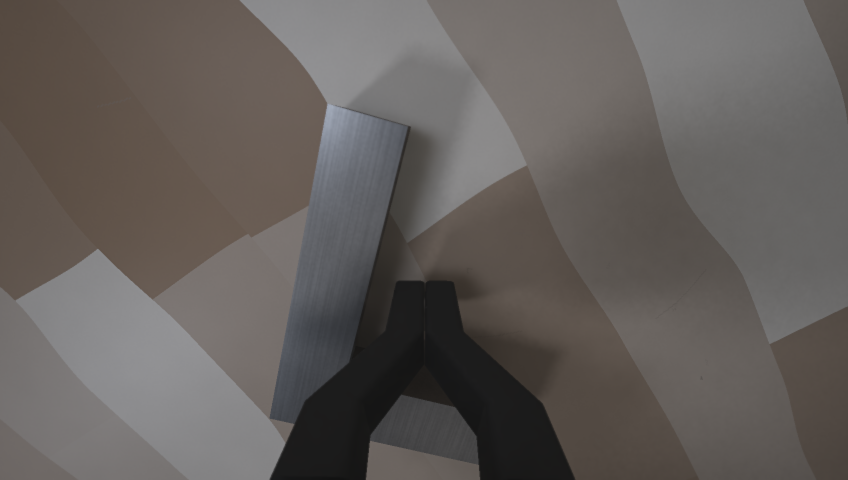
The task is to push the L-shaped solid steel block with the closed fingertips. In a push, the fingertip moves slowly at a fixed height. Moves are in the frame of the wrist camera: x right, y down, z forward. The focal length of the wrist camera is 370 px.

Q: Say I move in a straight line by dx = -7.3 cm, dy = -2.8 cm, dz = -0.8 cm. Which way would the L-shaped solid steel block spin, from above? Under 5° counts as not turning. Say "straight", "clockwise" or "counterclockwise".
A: counterclockwise

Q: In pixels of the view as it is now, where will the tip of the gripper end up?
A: [195, 216]

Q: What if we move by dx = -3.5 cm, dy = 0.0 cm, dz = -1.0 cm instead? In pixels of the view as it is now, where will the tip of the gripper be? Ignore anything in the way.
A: [312, 308]

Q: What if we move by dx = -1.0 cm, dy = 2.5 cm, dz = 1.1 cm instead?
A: [396, 365]
